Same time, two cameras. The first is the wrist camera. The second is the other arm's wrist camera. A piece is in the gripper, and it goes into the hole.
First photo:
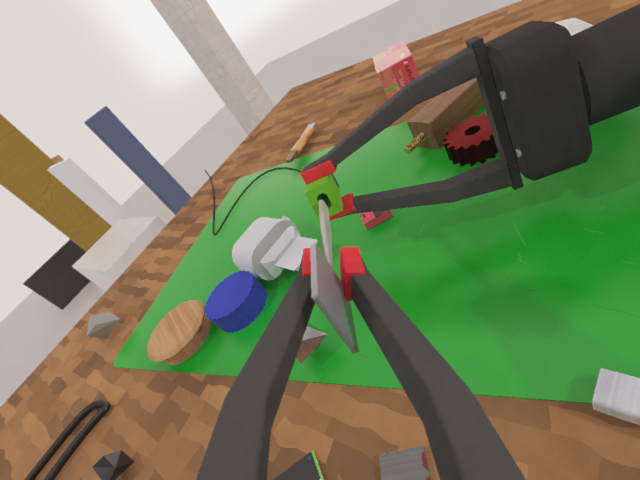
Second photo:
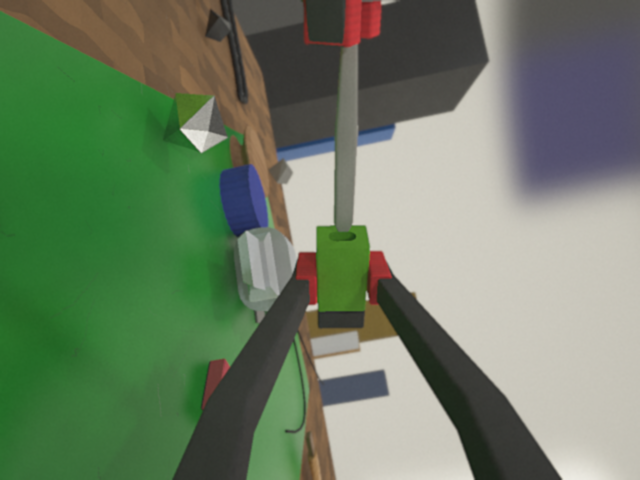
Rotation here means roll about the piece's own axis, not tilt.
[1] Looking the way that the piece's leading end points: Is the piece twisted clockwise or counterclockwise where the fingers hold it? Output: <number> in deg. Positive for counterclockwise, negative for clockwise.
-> 29.7

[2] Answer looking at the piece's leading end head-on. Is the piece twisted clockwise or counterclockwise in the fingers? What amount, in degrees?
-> 29.7° clockwise

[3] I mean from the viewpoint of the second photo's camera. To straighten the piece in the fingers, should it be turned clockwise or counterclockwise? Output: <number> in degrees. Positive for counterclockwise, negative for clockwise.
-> -29.7

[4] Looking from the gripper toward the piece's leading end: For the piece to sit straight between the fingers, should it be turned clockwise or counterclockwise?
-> clockwise
